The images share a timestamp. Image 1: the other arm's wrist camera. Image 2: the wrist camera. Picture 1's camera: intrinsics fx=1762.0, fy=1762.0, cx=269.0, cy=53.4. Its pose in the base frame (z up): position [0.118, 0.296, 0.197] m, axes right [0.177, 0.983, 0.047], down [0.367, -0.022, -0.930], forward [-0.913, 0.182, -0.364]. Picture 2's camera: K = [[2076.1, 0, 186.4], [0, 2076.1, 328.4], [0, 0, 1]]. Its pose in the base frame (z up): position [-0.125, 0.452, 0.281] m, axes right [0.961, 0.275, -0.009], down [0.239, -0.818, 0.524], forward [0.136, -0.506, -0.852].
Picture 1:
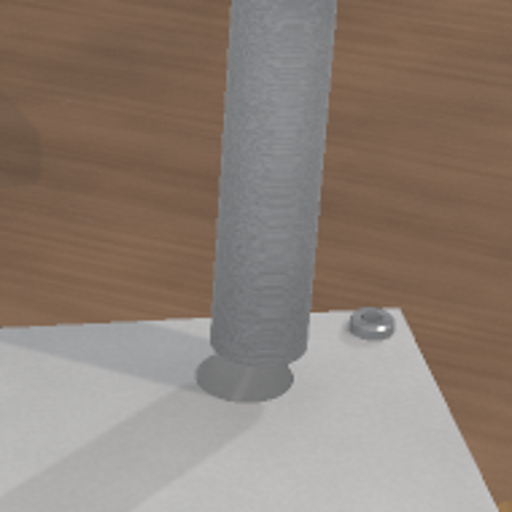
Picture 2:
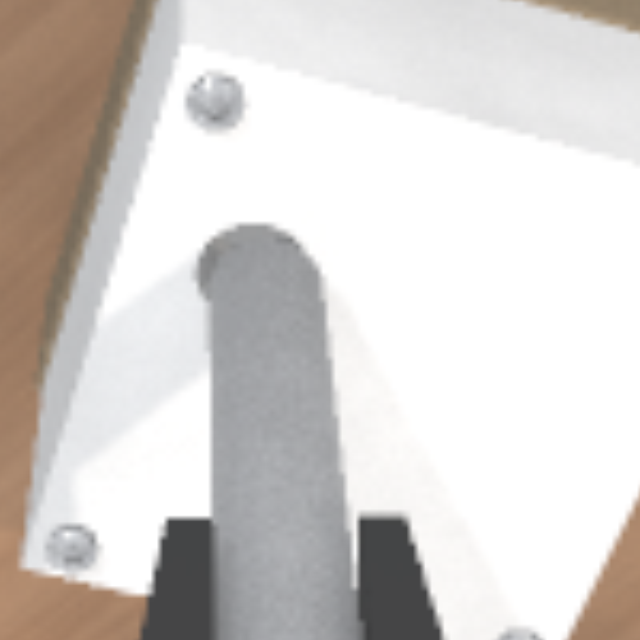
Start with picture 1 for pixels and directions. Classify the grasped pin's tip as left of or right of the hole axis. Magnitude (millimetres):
Right, 1.7 mm
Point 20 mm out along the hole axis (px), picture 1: (250,245)
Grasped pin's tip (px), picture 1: (258,342)
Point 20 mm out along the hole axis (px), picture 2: (256,364)
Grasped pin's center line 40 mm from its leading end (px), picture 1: (279,66)
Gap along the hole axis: 5.8 mm

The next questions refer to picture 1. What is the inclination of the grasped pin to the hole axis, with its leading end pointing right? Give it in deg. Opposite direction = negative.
-1
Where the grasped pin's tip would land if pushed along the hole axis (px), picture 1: (256,379)
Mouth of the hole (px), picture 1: (244,376)

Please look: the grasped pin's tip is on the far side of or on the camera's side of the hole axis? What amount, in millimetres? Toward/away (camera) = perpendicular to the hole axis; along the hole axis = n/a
Camera's side, 0.7 mm
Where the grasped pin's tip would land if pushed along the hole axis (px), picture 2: (264,264)
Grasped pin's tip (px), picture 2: (265,289)
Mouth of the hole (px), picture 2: (252,273)
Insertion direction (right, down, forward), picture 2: [0.01, -0.52, 0.85]
